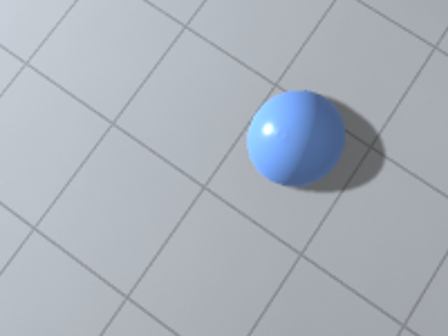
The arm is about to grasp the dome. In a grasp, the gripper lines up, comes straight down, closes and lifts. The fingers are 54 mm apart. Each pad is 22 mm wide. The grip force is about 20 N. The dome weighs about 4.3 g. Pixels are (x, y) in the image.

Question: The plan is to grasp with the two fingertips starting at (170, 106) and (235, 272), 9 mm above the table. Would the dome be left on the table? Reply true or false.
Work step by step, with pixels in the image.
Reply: Way in: clear.
Between the pads: nothing. They close 6 mm to the side of it.
Answer: true
